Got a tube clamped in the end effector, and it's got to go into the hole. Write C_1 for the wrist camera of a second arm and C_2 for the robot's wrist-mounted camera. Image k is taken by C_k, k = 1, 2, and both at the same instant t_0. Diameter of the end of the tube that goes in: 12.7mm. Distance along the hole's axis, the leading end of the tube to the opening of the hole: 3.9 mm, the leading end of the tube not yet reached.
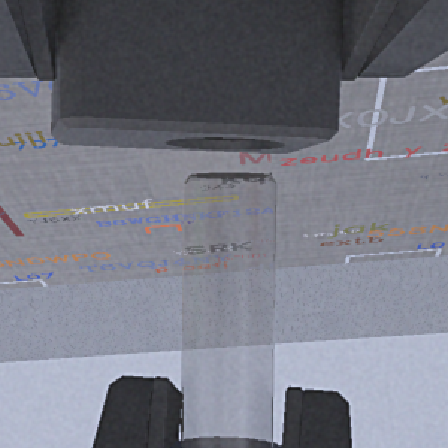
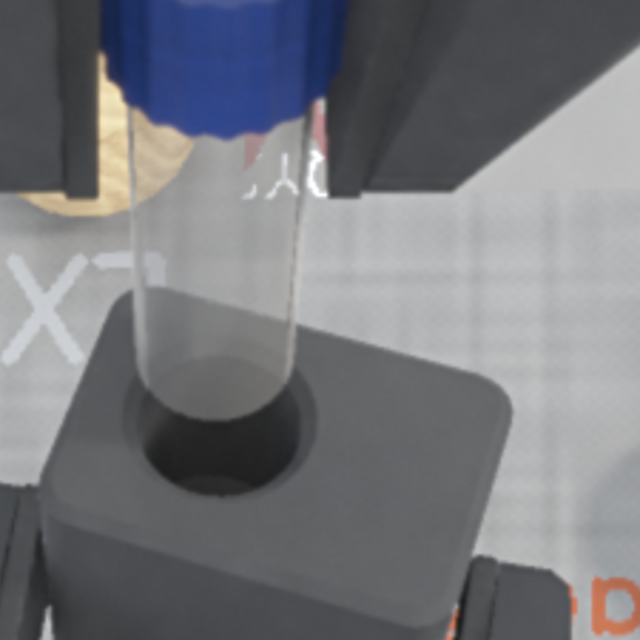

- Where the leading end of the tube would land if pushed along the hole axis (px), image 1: (231, 146)
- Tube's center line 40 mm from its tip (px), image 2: (222, 13)
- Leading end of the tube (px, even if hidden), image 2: (214, 359)
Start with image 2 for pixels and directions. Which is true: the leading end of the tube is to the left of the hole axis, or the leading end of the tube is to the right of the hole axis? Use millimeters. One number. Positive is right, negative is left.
-1
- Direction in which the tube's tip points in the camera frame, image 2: [0.04, 0.46, 0.89]
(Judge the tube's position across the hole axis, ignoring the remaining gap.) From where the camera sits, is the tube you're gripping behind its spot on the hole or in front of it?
Behind
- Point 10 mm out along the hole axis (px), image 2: (224, 349)
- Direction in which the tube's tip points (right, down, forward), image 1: [0.01, -1.00, -0.04]
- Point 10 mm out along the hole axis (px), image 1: (222, 219)
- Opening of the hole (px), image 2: (219, 417)
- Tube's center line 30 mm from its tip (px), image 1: (227, 394)
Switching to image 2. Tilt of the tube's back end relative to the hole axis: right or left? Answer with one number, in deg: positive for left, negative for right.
1
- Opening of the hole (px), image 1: (225, 144)
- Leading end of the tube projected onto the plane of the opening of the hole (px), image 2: (213, 385)
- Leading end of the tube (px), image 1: (230, 175)
